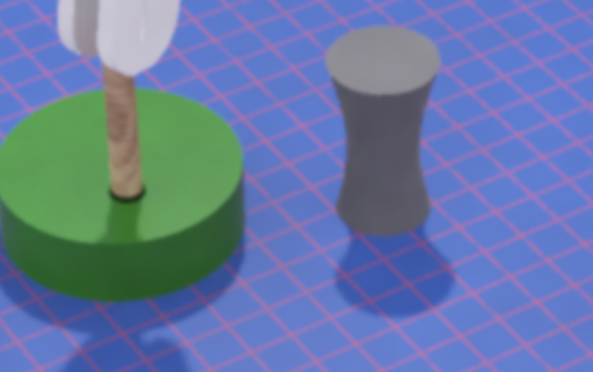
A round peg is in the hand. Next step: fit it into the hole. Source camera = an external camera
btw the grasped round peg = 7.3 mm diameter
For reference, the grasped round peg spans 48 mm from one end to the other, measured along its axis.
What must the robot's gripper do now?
It's lined up and straight, so guide it straight in.
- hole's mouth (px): (127, 191)
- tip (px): (127, 186)
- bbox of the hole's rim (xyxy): [109, 179, 145, 202]
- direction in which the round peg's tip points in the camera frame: [0.00, 0.74, 0.67]
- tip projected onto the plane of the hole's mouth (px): (127, 191)
